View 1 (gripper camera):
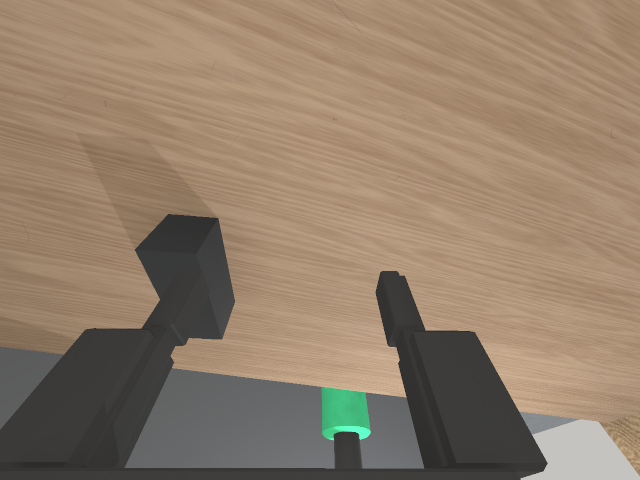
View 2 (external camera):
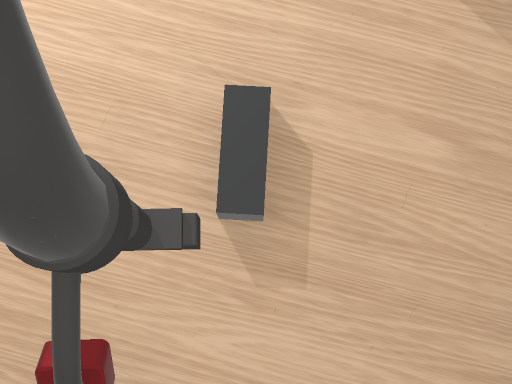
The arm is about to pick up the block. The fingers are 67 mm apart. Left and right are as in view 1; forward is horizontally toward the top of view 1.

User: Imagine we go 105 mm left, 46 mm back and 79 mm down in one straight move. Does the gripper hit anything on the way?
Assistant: Yes
